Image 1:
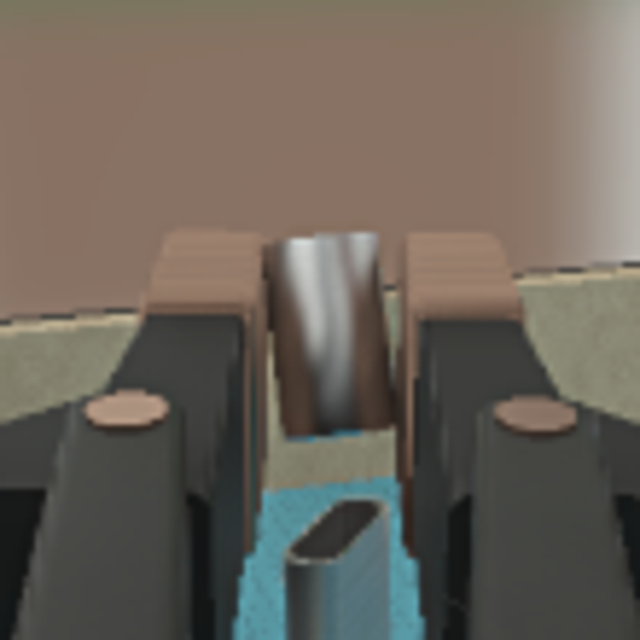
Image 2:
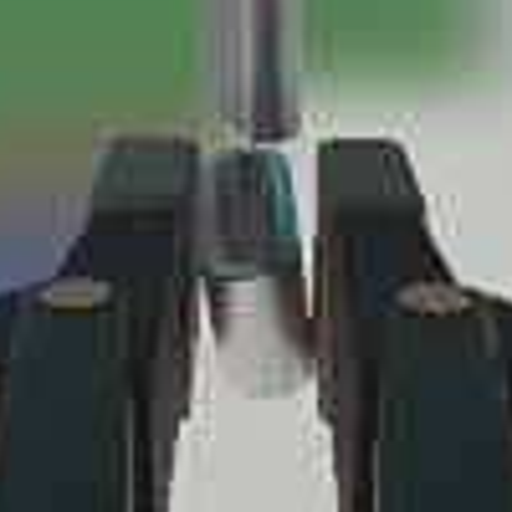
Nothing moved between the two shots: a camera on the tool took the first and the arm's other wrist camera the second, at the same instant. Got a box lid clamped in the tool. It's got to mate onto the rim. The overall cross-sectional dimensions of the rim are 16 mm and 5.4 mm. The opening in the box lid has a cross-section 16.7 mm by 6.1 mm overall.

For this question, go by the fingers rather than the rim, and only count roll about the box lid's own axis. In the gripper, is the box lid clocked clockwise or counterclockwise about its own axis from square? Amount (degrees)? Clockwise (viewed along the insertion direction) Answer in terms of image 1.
Clockwise, 4 degrees
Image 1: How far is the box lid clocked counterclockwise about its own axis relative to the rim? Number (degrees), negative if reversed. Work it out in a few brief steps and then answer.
Across its leading end, its midline runs from (289, 435) to (400, 421)
Matched to the rim, that would run from (293, 433) to (397, 423)
So it's rolled about 19° counterclockwise
So: 19
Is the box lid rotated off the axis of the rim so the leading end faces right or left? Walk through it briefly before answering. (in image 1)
Leading end at (344, 428)
10 mm back along its center line: (330, 314)
If it were straight, that would be at (341, 316)
The difference has a component of 11.0 px left
At about 11.55 px/mm, that's 11.0 / 11.55 = 1.0 mm
Its back end leans asin(1.0 / 10) = 6° that way, so its leading end points right
So: Right
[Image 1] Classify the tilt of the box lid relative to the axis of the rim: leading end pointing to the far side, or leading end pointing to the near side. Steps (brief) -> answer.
If it were straight, the box lid would be seen about 72° from end-on
It's seen about 86° from end-on
Its back end leans 86 - 72 = 14° to the far side, so its leading end points to the near side
So: Near side
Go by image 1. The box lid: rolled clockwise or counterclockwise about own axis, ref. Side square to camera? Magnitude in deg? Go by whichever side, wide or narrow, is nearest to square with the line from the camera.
Clockwise, 4 degrees
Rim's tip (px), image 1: (337, 528)
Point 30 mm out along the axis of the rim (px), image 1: (327, 193)
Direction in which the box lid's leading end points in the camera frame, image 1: [0.12, 0.99, -0.06]
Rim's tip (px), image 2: (250, 112)
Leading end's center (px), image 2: (244, 206)
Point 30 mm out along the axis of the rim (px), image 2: (259, 384)
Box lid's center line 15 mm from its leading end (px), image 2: (263, 316)
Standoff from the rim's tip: 9.4 mm
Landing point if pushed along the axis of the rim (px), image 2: (241, 115)
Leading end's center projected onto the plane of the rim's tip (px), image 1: (347, 530)
